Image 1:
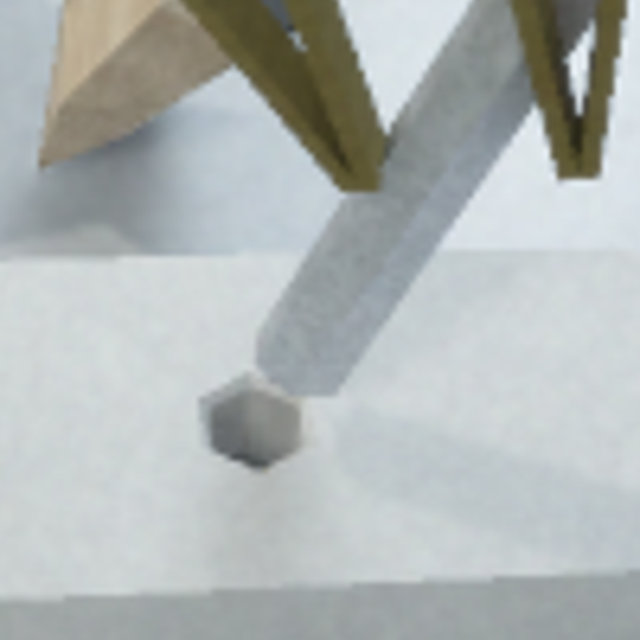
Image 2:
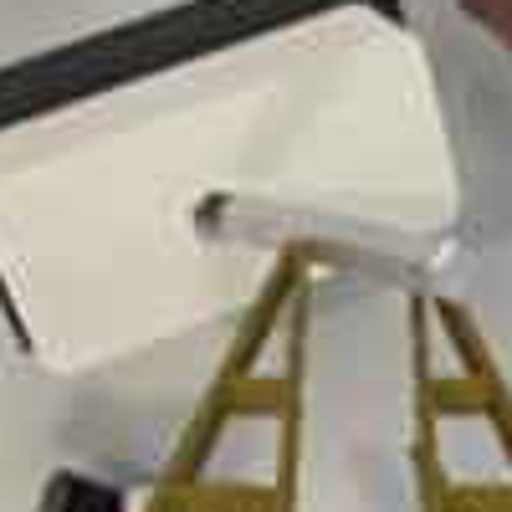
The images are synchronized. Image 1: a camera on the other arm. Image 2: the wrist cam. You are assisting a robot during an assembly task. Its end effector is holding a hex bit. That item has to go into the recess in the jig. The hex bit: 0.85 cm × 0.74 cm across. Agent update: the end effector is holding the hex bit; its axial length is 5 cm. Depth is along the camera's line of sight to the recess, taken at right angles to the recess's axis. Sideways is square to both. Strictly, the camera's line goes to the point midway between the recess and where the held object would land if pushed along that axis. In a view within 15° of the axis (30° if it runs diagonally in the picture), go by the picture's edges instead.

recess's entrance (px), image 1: [256, 422]
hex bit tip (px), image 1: [293, 368]
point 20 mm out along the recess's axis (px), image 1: [279, 264]
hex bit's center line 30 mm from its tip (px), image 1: [468, 105]
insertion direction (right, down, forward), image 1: [-0.10, 0.58, 0.81]
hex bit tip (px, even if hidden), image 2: [240, 218]
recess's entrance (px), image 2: [219, 218]
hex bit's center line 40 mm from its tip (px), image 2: [407, 261]
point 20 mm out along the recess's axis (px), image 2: [249, 270]
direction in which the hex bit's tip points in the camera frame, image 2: [-0.61, -0.02, 0.79]
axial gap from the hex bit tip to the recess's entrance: 6 mm
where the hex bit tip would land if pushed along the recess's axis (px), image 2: [232, 205]
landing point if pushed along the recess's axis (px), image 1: [286, 409]
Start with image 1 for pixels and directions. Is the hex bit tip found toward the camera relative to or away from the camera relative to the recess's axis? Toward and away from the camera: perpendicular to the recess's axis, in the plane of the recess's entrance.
away
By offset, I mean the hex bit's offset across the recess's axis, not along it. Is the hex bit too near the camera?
No
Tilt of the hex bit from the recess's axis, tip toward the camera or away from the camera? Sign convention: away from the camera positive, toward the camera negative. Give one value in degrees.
-10
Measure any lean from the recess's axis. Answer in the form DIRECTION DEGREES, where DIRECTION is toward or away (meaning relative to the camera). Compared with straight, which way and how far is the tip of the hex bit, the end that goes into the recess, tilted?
toward 10
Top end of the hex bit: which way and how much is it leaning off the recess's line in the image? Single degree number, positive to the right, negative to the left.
20°
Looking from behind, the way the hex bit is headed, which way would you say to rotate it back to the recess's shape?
Counterclockwise.
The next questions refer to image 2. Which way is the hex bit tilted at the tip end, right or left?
Left
